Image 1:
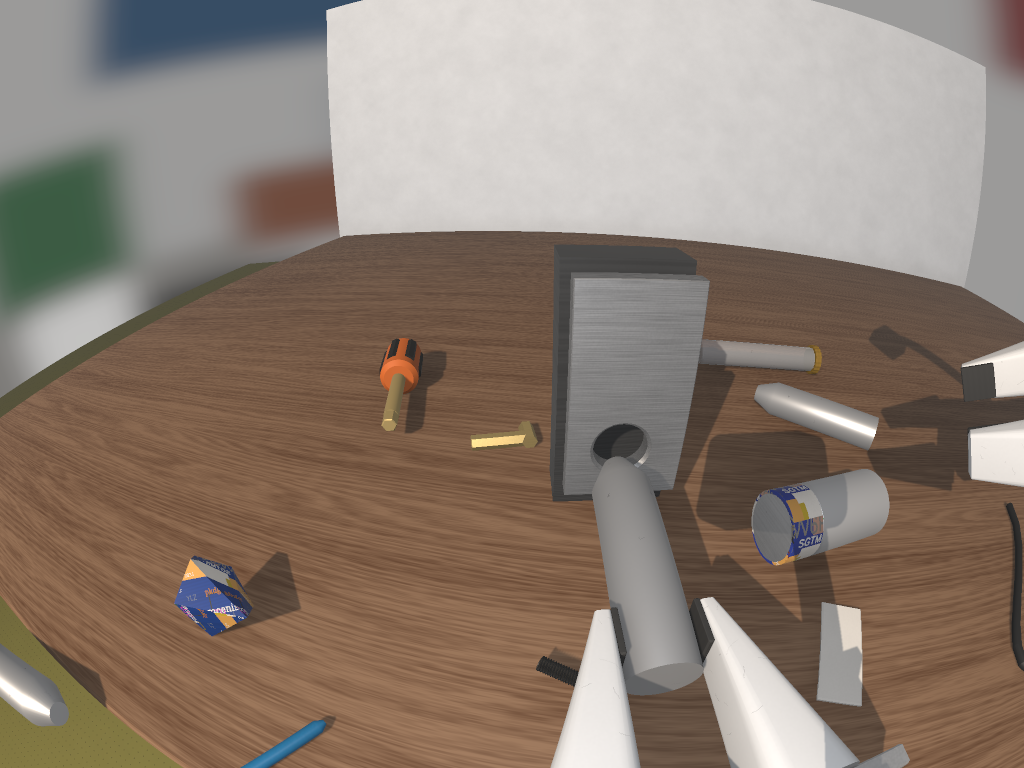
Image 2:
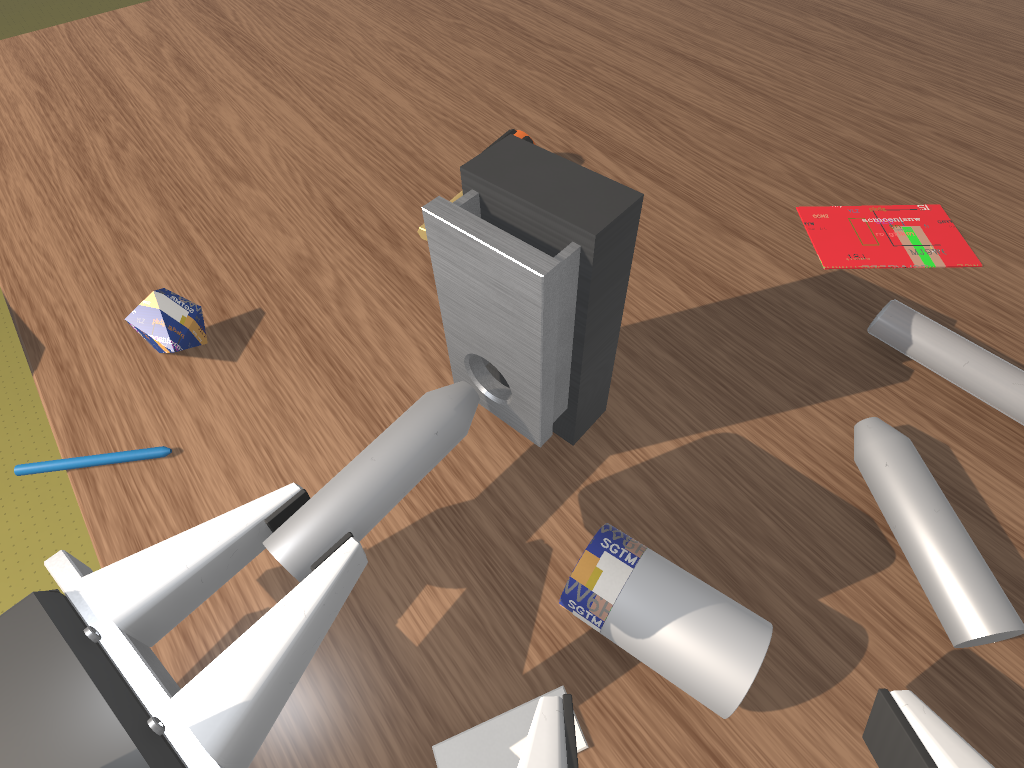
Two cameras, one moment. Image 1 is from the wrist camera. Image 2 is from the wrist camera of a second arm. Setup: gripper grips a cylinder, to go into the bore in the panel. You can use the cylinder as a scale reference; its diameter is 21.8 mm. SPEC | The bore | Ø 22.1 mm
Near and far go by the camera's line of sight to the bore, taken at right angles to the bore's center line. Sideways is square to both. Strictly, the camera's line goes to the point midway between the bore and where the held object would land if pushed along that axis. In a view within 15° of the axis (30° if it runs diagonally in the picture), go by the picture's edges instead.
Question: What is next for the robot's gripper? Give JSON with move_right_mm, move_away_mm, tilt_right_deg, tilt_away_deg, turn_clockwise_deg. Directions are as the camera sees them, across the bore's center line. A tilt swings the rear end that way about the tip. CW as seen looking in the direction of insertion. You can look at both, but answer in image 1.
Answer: {"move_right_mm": 3.9, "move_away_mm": -1.7, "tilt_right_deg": 2, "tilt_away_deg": -3, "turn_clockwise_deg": 0}
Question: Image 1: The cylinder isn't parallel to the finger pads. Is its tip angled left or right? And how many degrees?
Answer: Right, 1 degree
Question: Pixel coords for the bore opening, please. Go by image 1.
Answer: [621, 449]
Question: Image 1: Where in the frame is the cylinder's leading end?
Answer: [615, 466]
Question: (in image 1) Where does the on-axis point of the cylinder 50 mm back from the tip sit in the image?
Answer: [641, 573]
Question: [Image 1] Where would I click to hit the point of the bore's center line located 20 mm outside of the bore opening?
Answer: [631, 482]
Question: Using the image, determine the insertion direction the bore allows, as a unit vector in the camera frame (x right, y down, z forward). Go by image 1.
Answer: [0.00, -0.47, 0.88]
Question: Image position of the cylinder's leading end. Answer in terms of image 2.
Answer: [470, 391]
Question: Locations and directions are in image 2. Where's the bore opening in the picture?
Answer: [487, 379]
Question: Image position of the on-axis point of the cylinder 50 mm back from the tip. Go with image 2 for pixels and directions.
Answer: [371, 485]
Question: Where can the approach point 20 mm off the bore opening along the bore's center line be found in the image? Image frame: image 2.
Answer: [450, 413]
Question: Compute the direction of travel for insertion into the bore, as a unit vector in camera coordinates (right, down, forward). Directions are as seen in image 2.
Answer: [0.65, -0.62, 0.45]
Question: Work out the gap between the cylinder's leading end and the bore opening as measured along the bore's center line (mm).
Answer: 6.8 mm
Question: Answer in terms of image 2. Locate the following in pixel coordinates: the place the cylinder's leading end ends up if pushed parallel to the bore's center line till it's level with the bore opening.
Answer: [482, 380]
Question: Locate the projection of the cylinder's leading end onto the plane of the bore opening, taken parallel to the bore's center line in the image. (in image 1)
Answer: [612, 455]
